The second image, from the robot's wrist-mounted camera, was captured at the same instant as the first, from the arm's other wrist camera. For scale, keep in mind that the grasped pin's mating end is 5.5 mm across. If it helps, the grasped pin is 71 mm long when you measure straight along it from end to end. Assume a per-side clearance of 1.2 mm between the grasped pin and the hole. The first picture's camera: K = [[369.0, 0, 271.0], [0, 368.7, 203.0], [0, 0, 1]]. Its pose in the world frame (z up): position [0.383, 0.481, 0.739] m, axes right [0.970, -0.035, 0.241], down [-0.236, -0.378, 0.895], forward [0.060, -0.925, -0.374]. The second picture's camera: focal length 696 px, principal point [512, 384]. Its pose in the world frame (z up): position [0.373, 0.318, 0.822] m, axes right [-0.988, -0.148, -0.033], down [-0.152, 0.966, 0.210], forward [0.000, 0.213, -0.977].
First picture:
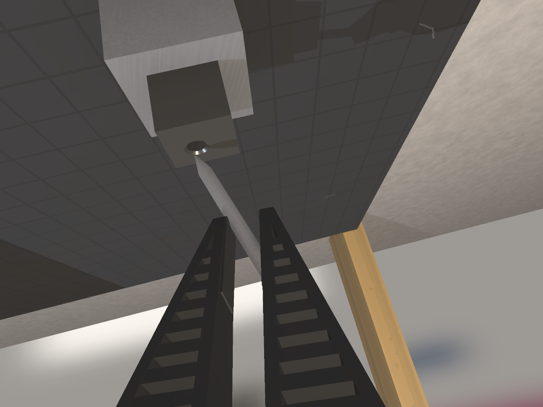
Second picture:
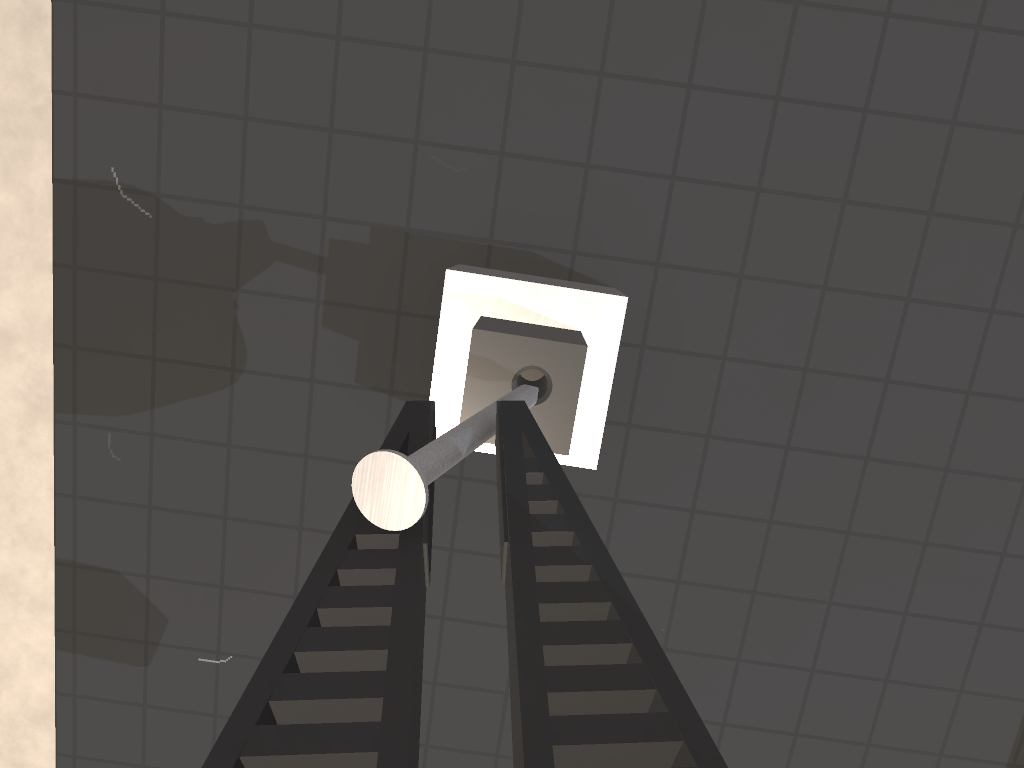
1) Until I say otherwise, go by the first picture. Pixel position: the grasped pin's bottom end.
[195, 156]
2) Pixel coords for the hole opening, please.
[197, 147]
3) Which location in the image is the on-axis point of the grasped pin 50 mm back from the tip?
[259, 259]
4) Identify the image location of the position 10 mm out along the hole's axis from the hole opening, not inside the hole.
[201, 169]
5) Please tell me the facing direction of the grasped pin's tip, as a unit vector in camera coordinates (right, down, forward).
[-0.52, -0.76, 0.39]
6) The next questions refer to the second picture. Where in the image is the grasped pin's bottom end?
[536, 388]
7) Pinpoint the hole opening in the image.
[531, 385]
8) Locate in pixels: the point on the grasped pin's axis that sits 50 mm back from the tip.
[448, 449]
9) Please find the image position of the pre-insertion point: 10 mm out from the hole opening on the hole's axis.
[531, 395]
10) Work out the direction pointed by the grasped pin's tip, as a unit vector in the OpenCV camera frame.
[0.34, -0.20, 0.92]
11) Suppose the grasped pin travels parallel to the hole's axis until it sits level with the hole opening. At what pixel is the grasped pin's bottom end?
[536, 385]
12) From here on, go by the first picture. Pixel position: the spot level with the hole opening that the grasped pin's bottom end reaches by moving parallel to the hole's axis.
[194, 148]
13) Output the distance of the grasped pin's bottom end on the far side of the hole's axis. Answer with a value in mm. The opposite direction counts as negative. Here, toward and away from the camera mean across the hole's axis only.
0.4
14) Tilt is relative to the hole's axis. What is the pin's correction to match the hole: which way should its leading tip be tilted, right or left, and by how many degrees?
Right, 17 degrees
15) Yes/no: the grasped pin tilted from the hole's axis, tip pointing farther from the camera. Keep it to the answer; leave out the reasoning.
yes
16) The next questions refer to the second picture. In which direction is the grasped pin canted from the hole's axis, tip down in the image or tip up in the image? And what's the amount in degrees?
0 deg
